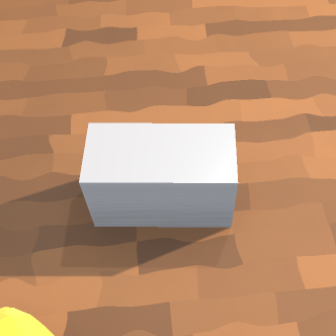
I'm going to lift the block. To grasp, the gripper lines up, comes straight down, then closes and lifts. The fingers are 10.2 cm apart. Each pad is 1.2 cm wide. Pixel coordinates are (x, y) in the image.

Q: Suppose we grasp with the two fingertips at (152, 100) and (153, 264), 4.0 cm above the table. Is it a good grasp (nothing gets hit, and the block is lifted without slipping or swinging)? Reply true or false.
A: true
